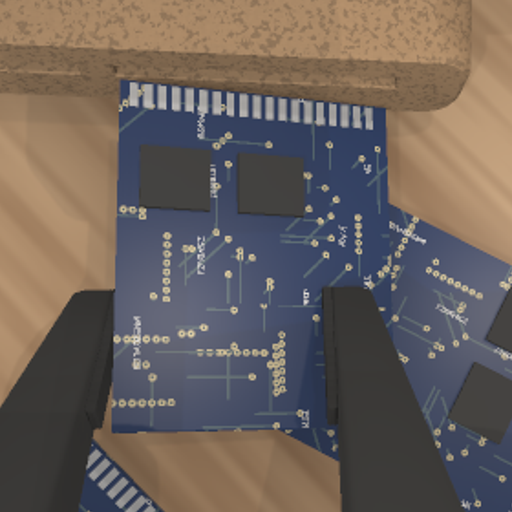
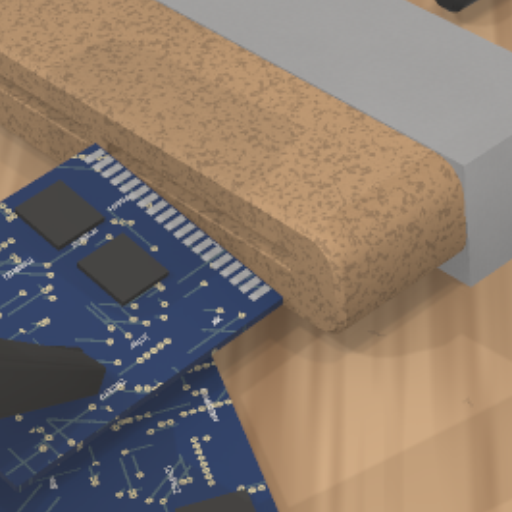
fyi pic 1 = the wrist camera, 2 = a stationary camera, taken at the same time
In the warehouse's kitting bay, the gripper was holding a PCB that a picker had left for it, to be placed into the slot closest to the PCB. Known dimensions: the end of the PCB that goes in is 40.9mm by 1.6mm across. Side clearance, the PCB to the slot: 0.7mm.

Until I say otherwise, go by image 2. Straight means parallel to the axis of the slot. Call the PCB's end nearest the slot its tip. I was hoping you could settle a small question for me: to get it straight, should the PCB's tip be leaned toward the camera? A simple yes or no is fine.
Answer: Yes
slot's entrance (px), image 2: [193, 202]
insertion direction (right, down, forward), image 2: [0.73, -0.44, 0.53]
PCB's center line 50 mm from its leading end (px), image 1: [260, 426]
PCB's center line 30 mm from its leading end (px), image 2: [34, 322]
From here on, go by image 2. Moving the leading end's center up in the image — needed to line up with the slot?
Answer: yes
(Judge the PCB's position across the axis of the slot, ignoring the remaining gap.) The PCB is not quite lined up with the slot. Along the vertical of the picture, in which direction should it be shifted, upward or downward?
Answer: Upward
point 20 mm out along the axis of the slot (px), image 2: [89, 265]
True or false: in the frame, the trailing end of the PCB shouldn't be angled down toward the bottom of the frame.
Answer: True
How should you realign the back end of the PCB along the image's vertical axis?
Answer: Tilt it up
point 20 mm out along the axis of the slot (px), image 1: [248, 206]
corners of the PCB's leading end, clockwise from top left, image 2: [97, 142], [283, 296], [282, 303], [96, 150]
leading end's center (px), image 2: [187, 221]
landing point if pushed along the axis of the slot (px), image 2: [197, 215]
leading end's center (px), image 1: [258, 95]
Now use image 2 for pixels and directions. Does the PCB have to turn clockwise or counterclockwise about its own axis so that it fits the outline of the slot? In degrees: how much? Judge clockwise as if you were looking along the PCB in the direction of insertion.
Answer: counterclockwise, 14 degrees
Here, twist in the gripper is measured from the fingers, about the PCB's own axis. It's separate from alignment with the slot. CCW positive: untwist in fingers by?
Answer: +14°
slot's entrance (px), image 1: [255, 77]
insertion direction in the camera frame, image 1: [0.03, -0.99, 0.14]
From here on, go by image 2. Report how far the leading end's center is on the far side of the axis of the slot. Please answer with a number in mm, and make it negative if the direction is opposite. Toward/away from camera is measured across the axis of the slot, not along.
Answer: 1
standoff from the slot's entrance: 2 mm
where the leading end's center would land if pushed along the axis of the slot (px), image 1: [259, 84]
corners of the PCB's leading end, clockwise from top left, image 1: [121, 78], [384, 107], [381, 111], [121, 83]
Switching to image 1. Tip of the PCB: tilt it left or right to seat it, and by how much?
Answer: Right by 3°
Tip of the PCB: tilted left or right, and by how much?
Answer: Left by 3°
